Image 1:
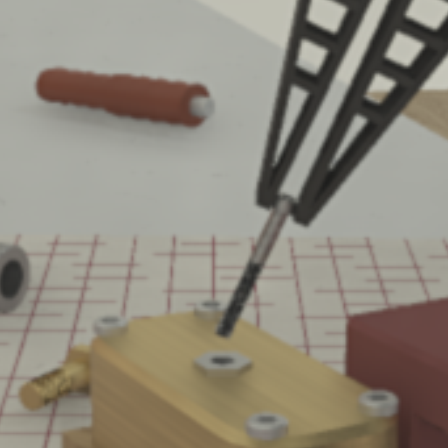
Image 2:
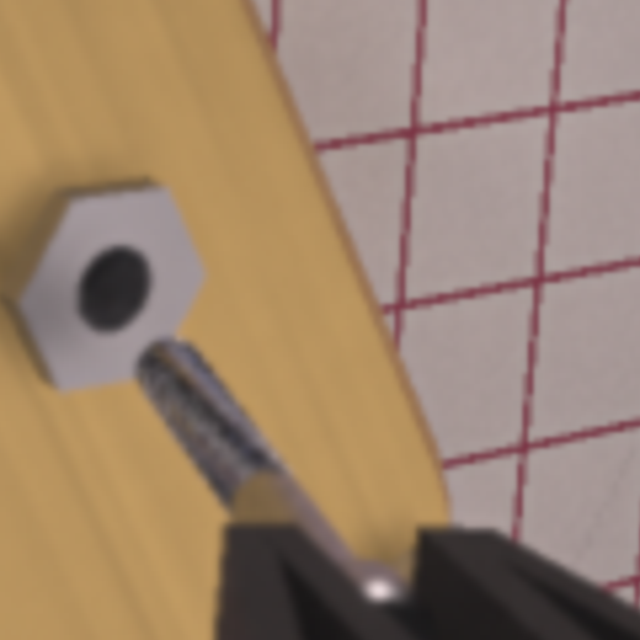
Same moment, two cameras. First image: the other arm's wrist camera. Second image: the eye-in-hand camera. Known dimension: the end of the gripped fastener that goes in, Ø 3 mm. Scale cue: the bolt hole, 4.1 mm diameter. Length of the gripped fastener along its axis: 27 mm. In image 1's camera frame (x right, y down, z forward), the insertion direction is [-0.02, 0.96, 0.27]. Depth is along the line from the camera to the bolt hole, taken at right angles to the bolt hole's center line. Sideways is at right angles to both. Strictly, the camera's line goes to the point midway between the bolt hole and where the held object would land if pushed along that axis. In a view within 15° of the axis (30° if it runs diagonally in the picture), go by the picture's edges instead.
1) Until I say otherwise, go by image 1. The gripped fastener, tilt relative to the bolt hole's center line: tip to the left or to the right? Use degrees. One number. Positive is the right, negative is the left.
-24

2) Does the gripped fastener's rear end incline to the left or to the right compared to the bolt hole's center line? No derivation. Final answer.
Right

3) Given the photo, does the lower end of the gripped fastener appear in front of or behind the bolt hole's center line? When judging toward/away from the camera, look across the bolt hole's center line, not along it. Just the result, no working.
Behind

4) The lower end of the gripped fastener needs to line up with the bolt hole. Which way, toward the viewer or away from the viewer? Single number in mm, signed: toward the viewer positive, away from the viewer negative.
+2
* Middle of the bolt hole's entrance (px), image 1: (222, 360)
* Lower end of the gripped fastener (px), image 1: (221, 335)
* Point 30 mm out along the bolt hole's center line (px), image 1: (224, 187)
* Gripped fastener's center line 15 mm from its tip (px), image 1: (258, 257)
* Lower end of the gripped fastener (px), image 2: (168, 368)
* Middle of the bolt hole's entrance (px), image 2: (114, 289)
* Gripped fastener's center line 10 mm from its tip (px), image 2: (236, 461)
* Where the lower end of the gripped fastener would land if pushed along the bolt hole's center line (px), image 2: (113, 339)
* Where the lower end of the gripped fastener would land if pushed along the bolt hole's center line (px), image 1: (221, 355)

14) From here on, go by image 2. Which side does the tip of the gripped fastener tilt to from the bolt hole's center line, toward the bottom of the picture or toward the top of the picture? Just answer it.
Up
